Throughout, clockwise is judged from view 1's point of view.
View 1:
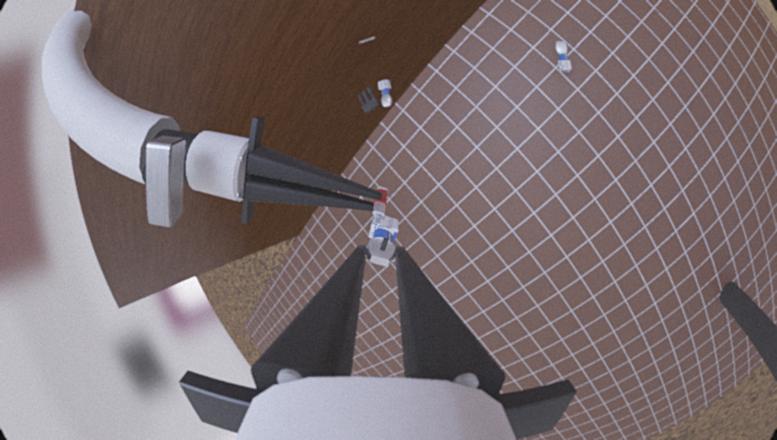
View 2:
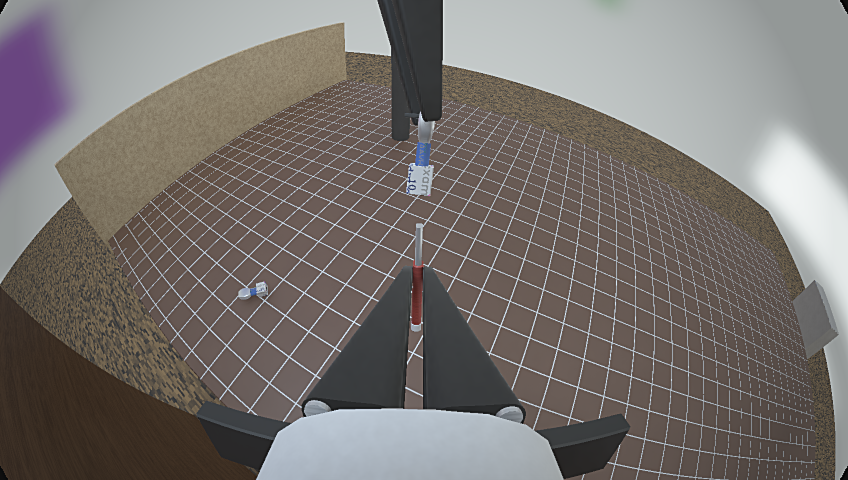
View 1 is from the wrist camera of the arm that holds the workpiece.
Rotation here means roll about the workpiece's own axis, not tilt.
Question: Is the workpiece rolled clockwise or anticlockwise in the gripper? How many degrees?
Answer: 15° clockwise
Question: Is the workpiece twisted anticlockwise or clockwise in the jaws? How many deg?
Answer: 15° clockwise
